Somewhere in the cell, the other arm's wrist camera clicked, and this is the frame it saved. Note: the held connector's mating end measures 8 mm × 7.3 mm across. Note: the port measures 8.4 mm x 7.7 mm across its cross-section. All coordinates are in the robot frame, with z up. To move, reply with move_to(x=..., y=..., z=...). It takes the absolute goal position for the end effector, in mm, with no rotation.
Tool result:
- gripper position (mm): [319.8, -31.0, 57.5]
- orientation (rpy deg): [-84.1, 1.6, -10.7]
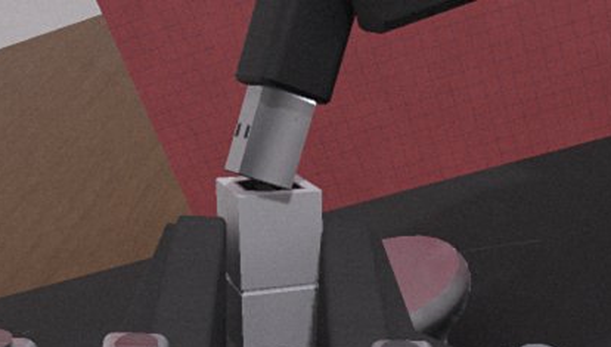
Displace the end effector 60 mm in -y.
move_to(x=319.8, y=-91.0, z=57.5)
